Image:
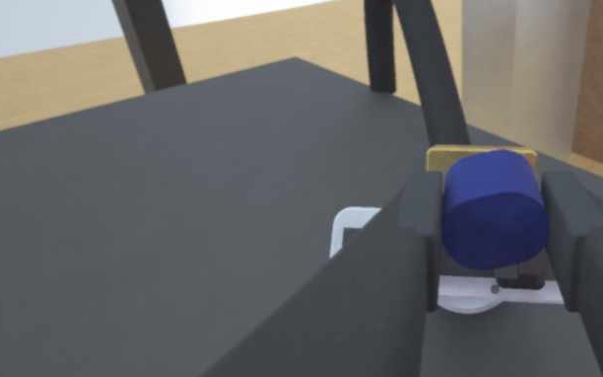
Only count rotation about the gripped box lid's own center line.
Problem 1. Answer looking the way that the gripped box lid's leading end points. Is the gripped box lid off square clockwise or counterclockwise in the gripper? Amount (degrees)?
counterclockwise, 15°
